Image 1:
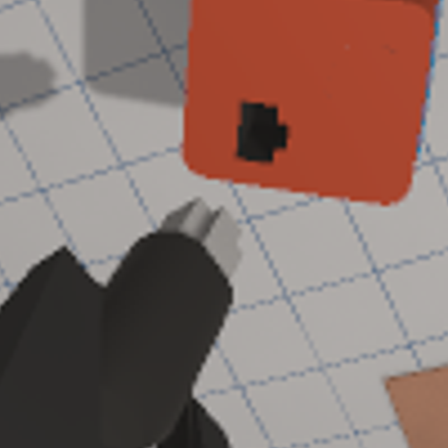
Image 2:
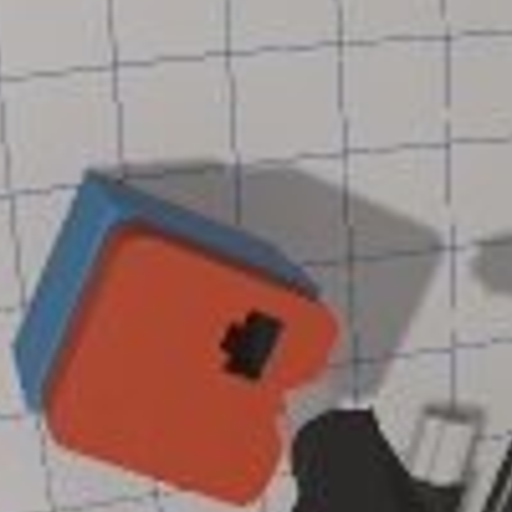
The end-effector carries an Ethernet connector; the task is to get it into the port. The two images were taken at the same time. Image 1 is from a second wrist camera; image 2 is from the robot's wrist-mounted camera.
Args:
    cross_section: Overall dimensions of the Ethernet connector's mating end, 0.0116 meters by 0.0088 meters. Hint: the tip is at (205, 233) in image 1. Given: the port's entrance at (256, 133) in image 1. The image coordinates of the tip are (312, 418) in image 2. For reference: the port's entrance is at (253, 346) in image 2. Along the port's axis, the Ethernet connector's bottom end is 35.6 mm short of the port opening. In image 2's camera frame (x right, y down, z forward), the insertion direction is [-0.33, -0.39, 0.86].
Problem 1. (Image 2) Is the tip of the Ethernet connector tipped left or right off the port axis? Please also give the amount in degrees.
Unclear from this view: probably between 10 deg left and 21 deg right. A closer look or another angle would help.

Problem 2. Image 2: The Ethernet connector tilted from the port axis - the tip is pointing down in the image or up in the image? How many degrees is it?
Can't tell exactly from this view: somewhere between 26 deg up and 6 deg down. I'd look again from closer, or from another side.

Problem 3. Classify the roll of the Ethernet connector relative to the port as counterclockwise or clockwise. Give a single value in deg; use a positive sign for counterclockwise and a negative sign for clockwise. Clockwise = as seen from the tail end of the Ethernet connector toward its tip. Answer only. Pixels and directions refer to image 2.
42

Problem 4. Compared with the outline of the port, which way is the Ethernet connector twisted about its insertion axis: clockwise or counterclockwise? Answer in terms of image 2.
It's twisted counterclockwise.
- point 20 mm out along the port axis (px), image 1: (232, 187)
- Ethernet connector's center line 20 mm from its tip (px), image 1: (170, 296)
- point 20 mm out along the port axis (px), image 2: (282, 381)
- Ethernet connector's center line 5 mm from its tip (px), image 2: (320, 432)
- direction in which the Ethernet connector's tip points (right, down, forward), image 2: [-0.31, -0.47, 0.83]
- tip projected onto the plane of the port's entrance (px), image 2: (256, 350)
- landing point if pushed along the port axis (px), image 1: (252, 130)

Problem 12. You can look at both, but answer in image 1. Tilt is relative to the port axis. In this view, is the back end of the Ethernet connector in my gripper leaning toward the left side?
Yes
